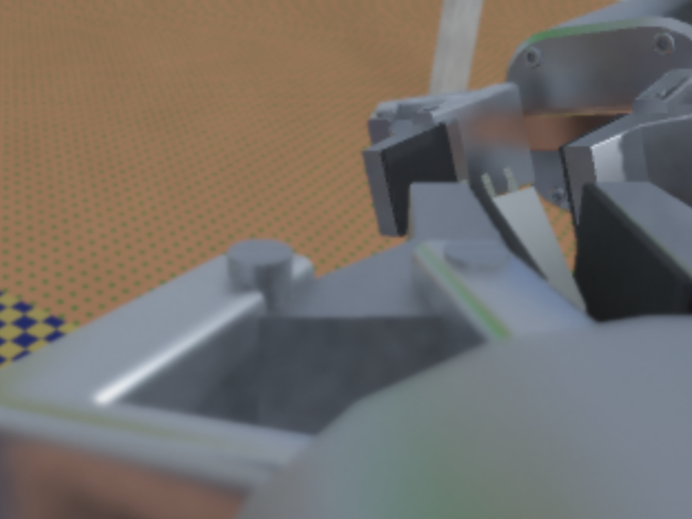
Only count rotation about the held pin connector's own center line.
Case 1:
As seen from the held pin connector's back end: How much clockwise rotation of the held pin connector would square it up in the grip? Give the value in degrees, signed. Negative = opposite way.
19.7
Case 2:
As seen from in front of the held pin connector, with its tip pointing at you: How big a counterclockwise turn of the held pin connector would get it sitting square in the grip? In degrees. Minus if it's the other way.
19.7
